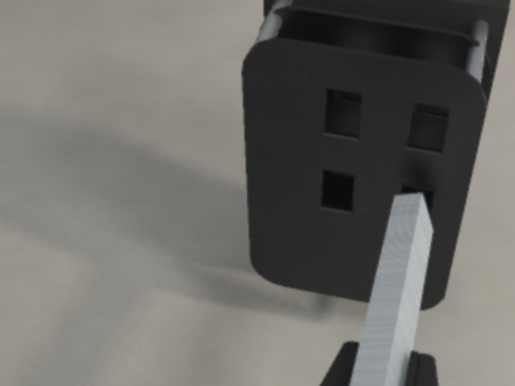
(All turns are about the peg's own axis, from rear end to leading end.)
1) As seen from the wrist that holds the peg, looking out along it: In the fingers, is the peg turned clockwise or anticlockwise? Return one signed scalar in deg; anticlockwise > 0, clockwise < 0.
18
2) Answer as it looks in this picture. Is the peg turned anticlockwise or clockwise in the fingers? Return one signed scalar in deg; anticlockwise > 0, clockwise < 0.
18
